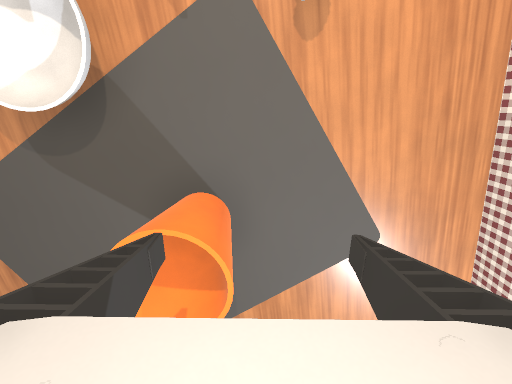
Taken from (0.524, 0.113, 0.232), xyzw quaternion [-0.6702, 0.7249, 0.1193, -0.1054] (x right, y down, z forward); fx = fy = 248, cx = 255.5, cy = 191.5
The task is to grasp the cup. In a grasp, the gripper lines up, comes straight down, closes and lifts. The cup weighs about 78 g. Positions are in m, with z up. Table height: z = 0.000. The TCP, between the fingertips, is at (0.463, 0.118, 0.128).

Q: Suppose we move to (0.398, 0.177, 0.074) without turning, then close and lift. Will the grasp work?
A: Yes

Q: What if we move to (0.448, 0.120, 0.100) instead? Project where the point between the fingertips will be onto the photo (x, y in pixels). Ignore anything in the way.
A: (256, 244)

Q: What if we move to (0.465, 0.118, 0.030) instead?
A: (257, 184)
